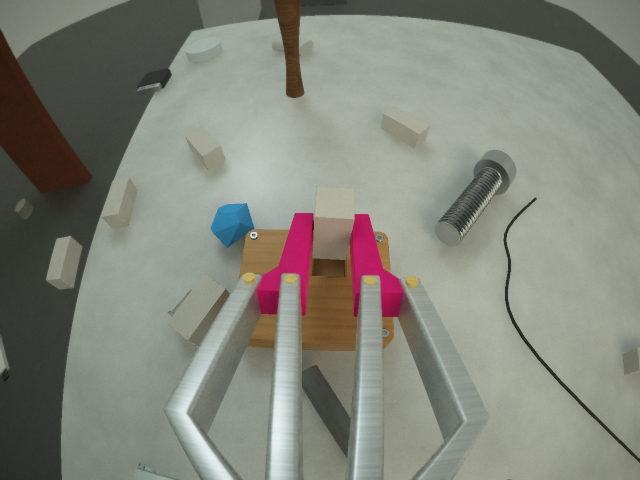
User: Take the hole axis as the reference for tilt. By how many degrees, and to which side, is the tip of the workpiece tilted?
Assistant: 4° to the left

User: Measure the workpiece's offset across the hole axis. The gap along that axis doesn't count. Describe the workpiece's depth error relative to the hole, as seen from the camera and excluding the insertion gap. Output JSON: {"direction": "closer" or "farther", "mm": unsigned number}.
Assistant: {"direction": "farther", "mm": 3.1}
